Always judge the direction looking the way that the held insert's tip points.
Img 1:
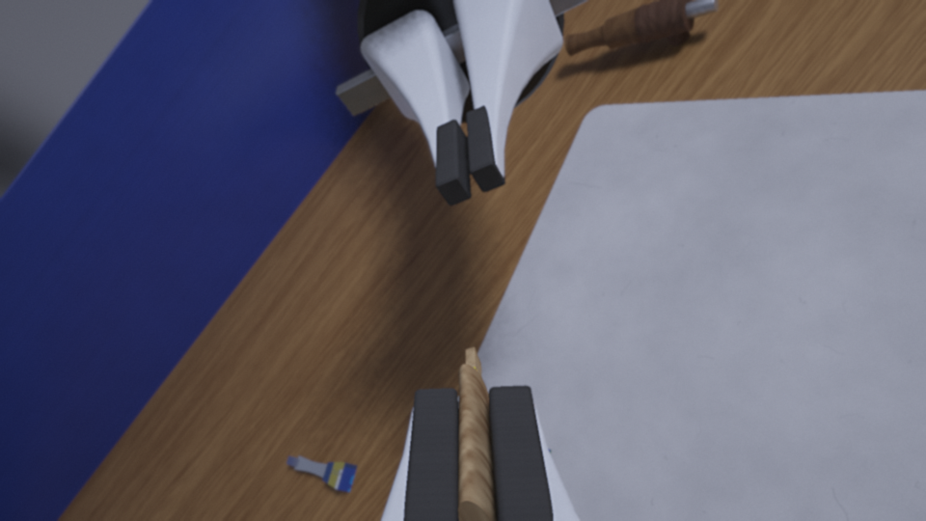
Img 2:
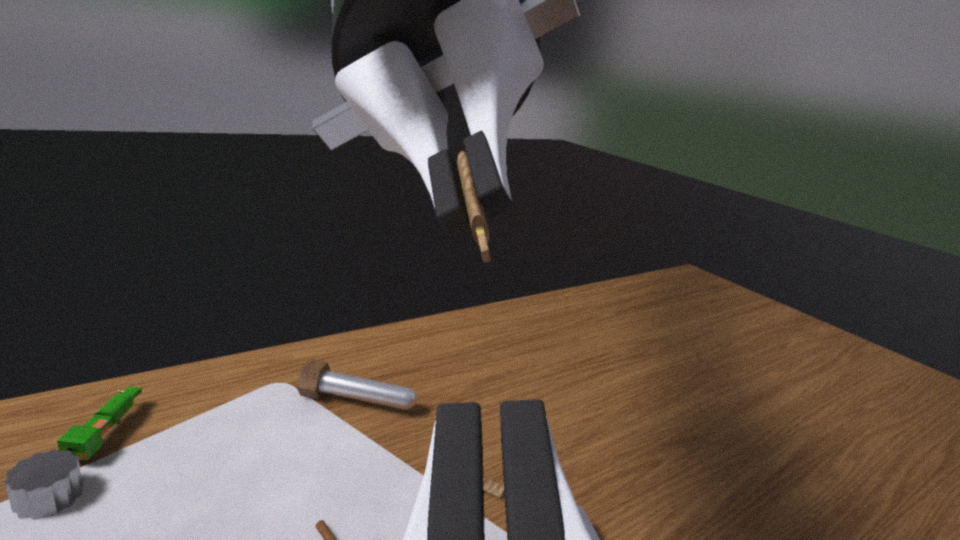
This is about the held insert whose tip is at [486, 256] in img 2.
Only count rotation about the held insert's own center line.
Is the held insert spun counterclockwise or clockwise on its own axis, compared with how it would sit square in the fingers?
Counterclockwise
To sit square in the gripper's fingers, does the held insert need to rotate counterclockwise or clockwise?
Clockwise
